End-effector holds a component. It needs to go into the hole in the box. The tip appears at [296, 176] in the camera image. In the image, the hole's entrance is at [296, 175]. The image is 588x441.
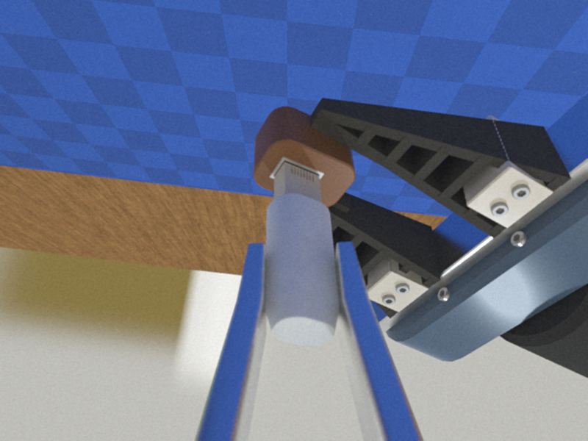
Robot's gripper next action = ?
It's lined up and straight, so push it straight in.
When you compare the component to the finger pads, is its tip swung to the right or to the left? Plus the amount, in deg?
0 degrees
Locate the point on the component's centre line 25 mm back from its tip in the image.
[299, 240]
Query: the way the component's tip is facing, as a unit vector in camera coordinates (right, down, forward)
[-0.03, -0.73, 0.68]
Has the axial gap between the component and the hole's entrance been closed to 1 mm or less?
yes
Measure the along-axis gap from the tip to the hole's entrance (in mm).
0.2 mm
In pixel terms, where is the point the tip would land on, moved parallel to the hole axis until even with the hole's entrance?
[296, 175]
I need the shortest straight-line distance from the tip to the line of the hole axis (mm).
0.1 mm
